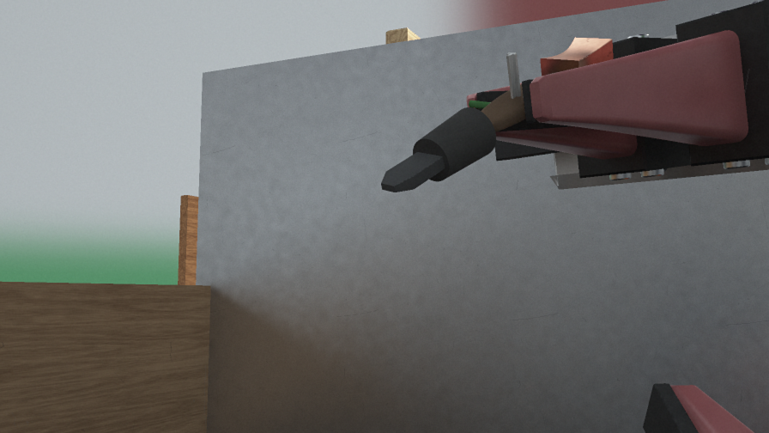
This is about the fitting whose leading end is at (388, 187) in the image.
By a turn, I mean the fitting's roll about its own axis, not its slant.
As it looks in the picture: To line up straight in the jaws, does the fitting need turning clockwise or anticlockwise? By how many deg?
anticlockwise, 17°

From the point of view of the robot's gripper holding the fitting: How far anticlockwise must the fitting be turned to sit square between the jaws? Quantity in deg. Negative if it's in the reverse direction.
-17

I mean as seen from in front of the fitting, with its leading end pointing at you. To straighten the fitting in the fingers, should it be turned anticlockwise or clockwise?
anticlockwise
